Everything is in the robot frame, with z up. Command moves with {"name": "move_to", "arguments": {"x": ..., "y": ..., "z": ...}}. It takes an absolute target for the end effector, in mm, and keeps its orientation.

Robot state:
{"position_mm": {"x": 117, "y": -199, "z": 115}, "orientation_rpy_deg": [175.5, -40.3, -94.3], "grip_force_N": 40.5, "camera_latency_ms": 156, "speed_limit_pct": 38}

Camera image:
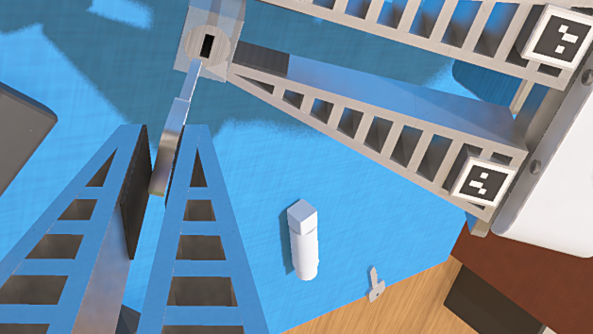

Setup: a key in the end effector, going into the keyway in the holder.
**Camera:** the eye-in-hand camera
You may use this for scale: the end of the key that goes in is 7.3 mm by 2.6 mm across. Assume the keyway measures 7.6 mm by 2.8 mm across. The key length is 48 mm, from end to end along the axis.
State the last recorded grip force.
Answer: 40.5 N
